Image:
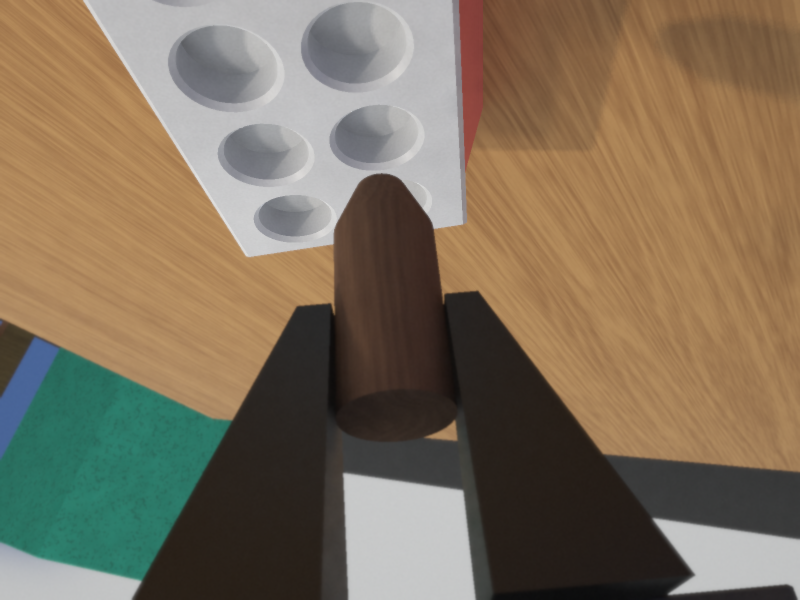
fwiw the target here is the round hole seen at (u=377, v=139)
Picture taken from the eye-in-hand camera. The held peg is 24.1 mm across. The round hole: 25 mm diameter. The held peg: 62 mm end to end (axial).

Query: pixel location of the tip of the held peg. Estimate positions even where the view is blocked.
(380, 191)
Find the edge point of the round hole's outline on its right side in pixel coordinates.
(418, 135)
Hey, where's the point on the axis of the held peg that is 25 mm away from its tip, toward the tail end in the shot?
(386, 269)
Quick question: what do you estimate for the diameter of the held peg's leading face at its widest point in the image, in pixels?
50 px
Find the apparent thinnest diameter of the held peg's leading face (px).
36 px
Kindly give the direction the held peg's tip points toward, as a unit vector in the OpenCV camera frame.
[-0.07, -0.81, 0.58]
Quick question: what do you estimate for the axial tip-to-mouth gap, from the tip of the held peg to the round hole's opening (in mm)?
31 mm
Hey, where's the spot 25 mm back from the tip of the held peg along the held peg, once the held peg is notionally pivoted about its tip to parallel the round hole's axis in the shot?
(390, 277)
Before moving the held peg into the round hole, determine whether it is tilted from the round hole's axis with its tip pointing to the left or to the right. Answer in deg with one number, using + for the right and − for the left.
2
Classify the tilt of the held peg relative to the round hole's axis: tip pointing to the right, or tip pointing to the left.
Right
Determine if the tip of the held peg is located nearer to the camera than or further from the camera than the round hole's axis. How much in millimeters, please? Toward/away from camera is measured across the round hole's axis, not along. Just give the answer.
Nearer, 16 mm
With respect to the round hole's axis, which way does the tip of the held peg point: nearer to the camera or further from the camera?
Further
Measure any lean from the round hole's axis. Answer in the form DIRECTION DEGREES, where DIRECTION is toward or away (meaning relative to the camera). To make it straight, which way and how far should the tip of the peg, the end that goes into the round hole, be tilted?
toward 8
